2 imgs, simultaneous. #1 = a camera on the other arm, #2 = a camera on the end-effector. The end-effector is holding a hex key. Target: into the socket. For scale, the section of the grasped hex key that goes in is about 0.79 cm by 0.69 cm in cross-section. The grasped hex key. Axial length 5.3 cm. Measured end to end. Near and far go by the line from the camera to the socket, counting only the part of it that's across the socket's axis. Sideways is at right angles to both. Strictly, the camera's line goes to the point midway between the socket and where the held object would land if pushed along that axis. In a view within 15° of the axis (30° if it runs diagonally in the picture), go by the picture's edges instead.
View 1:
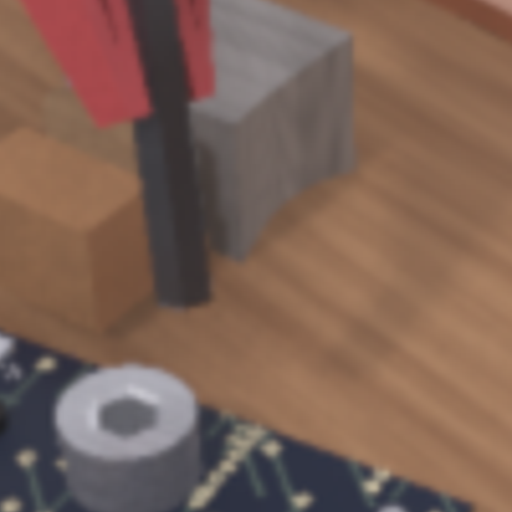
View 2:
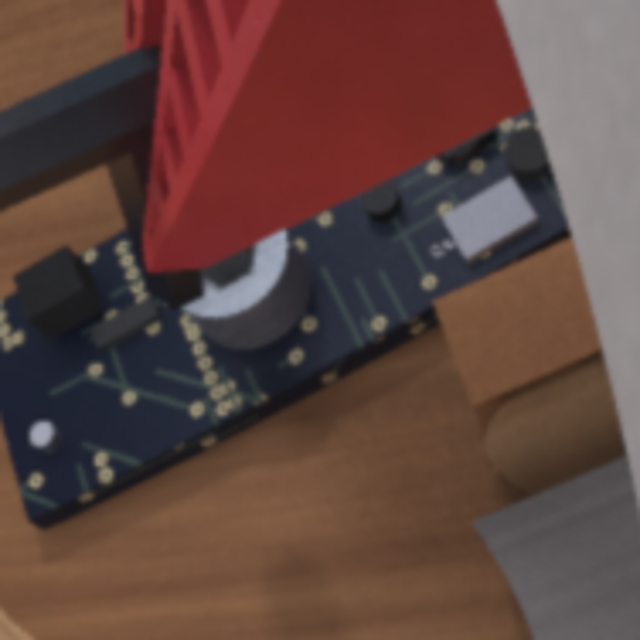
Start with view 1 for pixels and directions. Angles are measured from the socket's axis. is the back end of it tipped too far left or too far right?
left

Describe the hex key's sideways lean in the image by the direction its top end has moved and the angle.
Left, 2°

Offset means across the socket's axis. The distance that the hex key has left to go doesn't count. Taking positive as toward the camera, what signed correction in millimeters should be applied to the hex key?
+4.6 mm

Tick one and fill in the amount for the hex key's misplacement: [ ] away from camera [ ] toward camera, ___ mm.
Away from camera, 4.6 mm

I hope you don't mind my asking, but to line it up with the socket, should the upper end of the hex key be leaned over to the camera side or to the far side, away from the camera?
Camera side

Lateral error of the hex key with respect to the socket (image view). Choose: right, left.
Right
